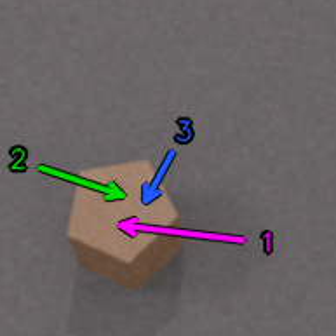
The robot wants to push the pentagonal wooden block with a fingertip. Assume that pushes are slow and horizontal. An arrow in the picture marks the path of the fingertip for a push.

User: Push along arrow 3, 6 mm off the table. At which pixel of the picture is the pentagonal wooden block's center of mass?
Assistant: [124, 224]

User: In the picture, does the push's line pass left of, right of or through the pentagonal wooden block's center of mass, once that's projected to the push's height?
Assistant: Through it

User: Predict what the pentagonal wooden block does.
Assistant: It slides along with almost no turn.
